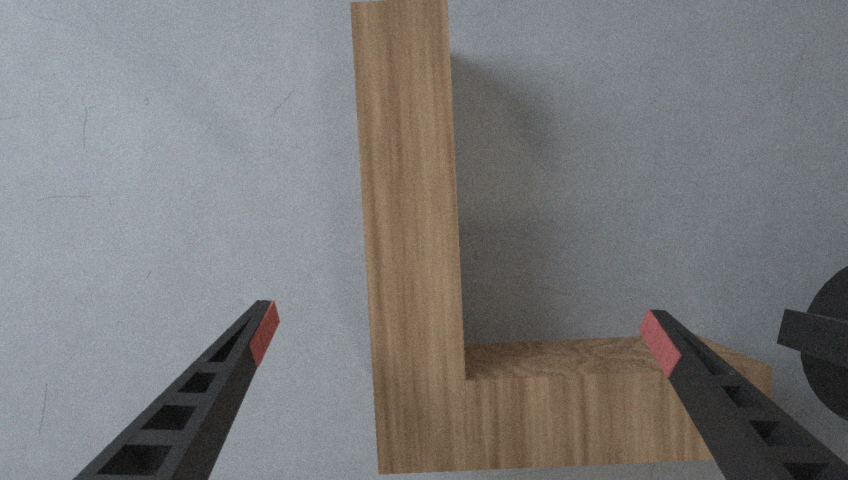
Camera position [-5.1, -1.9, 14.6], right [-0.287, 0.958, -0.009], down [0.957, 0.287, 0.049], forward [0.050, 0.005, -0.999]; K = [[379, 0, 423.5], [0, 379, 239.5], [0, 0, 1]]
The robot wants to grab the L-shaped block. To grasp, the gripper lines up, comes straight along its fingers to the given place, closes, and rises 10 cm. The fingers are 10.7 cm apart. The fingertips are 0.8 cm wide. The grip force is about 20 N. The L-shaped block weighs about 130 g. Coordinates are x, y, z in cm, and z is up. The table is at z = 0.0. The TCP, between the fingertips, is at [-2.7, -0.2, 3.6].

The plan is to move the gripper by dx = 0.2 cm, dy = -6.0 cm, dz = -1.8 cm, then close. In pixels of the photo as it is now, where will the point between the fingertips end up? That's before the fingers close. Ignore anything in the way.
[285, 258]

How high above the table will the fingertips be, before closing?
1.8 cm

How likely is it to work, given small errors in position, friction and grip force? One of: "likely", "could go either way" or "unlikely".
unlikely

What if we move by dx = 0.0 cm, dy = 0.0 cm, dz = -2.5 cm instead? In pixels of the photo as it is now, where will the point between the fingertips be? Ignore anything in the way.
[453, 298]

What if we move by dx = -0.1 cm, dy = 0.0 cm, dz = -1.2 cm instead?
[457, 304]

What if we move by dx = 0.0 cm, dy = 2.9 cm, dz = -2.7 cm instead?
[528, 320]
